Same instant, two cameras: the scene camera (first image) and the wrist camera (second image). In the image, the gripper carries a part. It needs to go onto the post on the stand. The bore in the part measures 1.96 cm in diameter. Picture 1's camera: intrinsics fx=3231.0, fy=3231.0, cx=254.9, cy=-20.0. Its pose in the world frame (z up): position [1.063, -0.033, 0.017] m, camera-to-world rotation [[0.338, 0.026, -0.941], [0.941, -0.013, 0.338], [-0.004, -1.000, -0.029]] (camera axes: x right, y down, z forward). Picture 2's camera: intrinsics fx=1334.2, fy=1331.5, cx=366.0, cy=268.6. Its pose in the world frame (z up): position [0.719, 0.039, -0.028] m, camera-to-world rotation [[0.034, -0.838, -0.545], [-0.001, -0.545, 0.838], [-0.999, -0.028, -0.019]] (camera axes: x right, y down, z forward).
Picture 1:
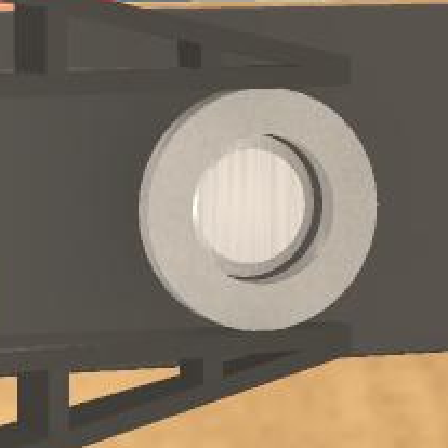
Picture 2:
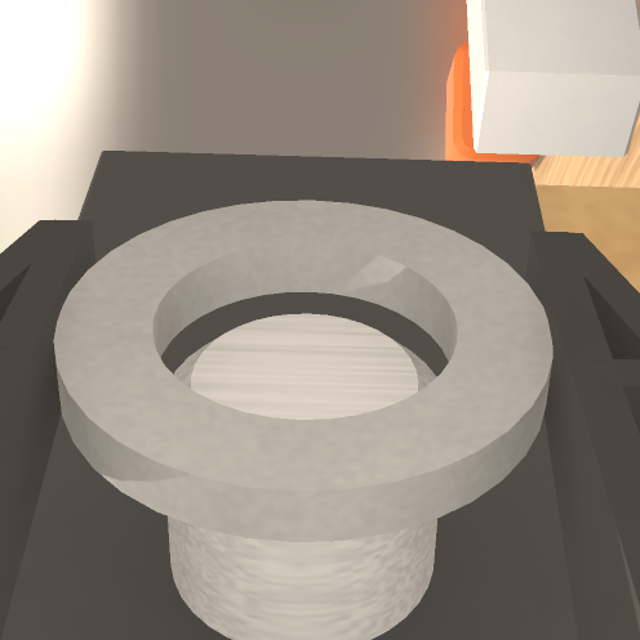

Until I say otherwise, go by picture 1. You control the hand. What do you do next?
It's lined up and straight, so slide it straight on.
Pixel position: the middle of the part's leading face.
x=253, y=206
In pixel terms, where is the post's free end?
x=251, y=206
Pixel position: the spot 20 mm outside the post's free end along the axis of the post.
x=305, y=220
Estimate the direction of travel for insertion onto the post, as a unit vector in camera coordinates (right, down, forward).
[-0.34, -0.03, 0.94]
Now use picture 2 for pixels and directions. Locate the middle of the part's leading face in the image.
x=305, y=374
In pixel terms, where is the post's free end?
x=305, y=378
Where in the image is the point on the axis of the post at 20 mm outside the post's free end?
x=308, y=104
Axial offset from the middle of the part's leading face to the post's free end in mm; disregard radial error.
0.3 mm
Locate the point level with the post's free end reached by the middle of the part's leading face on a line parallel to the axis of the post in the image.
x=305, y=377
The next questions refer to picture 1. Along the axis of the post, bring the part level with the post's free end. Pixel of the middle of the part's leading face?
x=252, y=206
